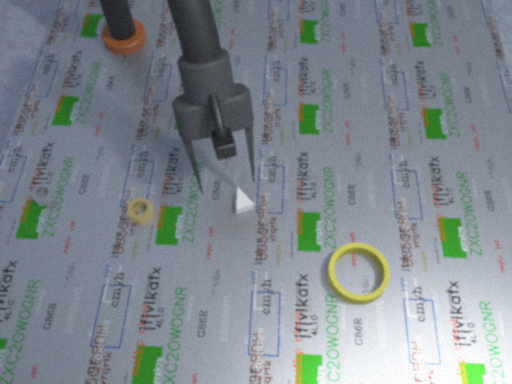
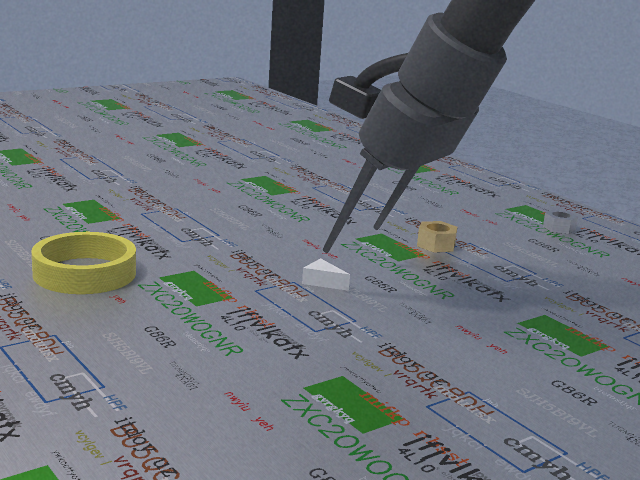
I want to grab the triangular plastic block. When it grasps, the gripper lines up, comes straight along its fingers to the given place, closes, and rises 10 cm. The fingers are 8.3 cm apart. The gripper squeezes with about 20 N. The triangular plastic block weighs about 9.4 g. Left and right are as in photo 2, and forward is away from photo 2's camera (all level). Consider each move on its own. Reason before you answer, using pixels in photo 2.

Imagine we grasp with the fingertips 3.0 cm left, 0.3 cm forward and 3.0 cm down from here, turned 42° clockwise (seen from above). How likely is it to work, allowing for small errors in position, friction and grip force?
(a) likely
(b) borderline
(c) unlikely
Open fingertips: (273, 267) and (359, 265)
Their height above the table: 1.2 cm
Way in: clear.
The fingers overlap it by 0.6 cm from their tips.
They meet a corner or a slope.
That's too steep for friction to hold.
Answer: c

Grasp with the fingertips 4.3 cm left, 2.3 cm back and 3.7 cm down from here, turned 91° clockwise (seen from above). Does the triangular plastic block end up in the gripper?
Open fingertips: (267, 270) and (339, 296)
Their height above the table: 0.5 cm
Way in: clear.
Between the pads: nothing. They close 0.6 cm to the side of it.
Answer: No
